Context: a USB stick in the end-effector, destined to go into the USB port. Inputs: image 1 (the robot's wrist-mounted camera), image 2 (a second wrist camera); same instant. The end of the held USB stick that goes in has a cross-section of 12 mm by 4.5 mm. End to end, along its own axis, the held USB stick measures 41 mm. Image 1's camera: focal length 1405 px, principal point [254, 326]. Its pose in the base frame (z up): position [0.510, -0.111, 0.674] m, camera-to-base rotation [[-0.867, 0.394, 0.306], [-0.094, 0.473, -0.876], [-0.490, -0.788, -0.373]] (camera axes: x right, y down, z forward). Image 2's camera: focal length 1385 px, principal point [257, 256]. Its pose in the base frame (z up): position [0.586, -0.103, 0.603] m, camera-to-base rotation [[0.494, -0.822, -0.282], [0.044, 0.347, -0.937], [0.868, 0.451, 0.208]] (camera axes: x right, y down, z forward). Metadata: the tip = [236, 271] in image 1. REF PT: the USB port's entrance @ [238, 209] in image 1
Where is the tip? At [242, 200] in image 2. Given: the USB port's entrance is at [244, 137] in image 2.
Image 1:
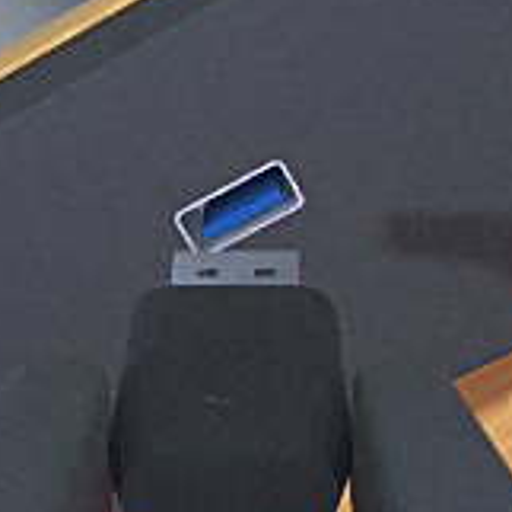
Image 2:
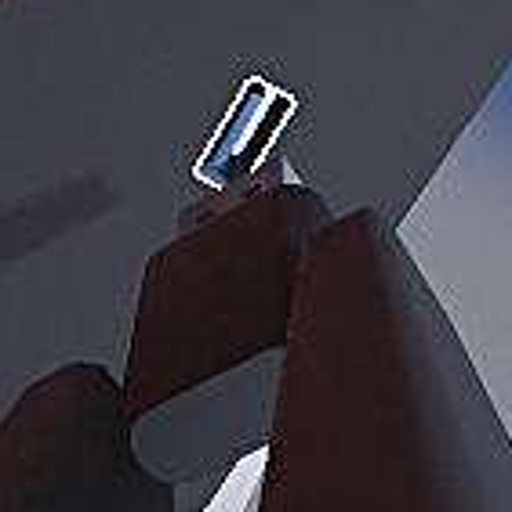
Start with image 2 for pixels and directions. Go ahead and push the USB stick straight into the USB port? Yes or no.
No. Turn the USB stick 29 degrees anticlockwise, as seen from its back end. Then push it straight in.
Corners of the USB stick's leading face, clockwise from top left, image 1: [174, 250], [298, 249], [298, 292], [175, 292]
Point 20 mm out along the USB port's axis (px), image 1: [235, 284]
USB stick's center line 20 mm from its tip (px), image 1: [233, 366]
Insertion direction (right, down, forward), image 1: [0.00, -0.43, 0.90]
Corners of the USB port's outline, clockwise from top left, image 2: [252, 78], [293, 101], [236, 194], [195, 172]
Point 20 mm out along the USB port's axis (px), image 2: [241, 209]
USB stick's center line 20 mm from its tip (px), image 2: [237, 290]
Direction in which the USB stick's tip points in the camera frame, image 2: [0.01, -0.43, 0.90]
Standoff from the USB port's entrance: 17.2 mm
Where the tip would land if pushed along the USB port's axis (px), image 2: [244, 138]
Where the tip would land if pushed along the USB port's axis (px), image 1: [239, 208]

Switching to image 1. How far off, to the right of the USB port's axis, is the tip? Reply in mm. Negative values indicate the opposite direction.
0.0

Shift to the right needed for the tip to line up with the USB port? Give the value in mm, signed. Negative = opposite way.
0.0
